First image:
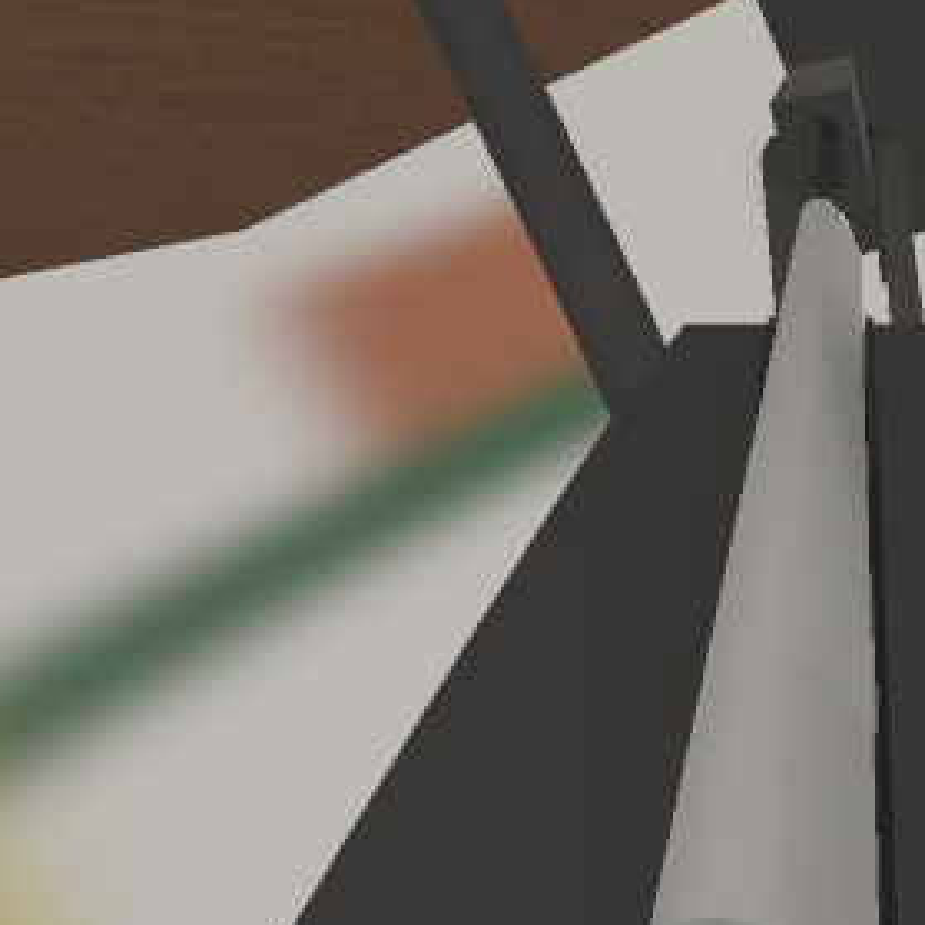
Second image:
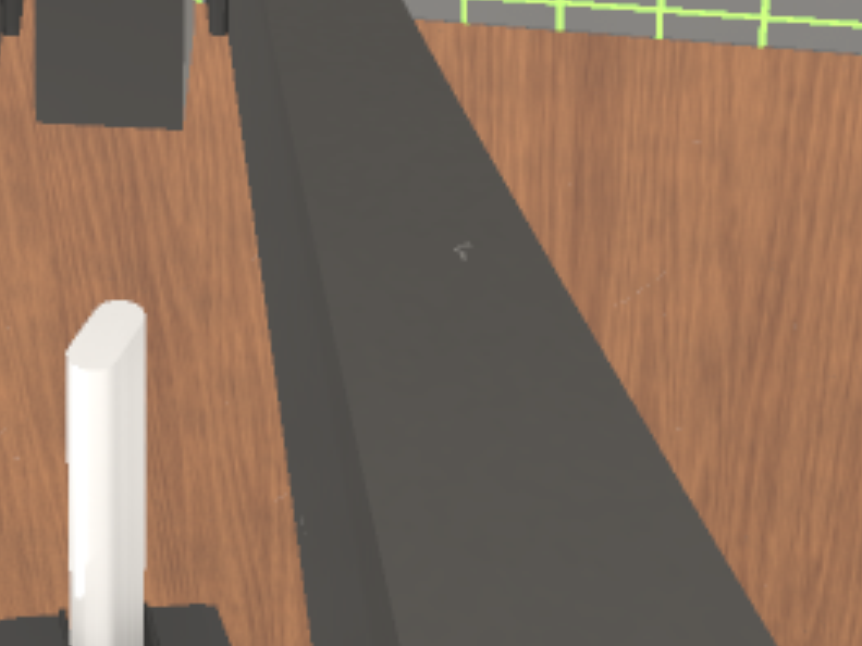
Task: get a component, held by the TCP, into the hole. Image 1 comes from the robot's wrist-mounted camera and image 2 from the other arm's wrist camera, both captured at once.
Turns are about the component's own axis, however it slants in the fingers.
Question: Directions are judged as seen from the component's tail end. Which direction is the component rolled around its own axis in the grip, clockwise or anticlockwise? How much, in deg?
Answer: Anticlockwise, 29 deg
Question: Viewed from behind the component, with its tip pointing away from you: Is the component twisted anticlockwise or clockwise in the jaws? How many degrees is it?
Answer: Anticlockwise, 29 deg
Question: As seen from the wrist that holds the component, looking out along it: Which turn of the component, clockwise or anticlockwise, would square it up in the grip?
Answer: Clockwise
